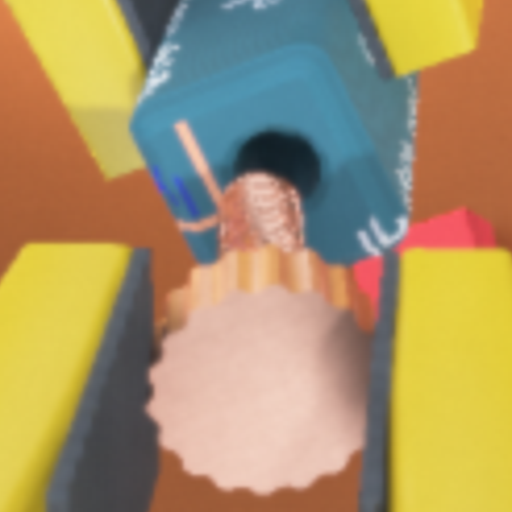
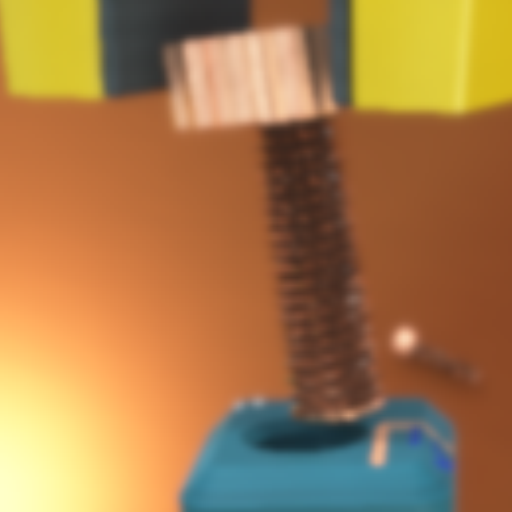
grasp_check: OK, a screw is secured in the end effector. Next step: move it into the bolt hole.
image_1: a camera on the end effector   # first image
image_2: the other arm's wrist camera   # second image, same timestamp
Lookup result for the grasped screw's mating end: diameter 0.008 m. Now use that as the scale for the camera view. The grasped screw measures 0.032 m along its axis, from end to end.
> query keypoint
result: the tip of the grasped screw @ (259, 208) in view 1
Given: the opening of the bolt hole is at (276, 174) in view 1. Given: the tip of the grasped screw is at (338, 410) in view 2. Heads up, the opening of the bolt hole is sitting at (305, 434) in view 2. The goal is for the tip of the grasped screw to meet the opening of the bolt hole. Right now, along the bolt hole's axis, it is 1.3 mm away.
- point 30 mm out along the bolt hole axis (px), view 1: (238, 342)
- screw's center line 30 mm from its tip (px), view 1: (268, 380)
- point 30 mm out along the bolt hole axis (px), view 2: (294, 65)
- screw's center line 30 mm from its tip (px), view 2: (284, 48)
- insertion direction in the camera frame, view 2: [0.00, 0.98, 0.18]
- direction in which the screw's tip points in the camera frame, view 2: [0.13, 0.98, 0.13]
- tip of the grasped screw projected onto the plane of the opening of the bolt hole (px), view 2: (339, 426)
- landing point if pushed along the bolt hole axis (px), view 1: (260, 201)
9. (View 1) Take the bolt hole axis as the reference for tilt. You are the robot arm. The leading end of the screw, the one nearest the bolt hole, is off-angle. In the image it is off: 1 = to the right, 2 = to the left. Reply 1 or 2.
2
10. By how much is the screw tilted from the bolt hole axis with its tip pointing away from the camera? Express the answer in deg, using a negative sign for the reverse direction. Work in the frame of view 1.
2
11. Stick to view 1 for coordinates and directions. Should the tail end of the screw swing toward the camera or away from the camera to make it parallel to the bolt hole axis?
away
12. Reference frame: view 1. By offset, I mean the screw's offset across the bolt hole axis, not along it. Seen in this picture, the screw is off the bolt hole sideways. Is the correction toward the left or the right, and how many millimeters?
Toward the right, 0.9 mm
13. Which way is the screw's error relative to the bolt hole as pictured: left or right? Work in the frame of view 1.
Left
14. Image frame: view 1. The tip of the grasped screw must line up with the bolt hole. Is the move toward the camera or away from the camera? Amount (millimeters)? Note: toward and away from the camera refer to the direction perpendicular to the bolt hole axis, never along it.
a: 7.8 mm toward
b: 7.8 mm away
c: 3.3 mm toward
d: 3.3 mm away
c
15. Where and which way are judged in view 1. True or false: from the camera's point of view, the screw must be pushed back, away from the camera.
False
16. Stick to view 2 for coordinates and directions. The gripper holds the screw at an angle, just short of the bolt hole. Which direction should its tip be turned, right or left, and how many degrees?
Left, 7 degrees
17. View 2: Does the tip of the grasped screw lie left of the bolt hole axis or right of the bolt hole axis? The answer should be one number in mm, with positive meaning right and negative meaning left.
2.8
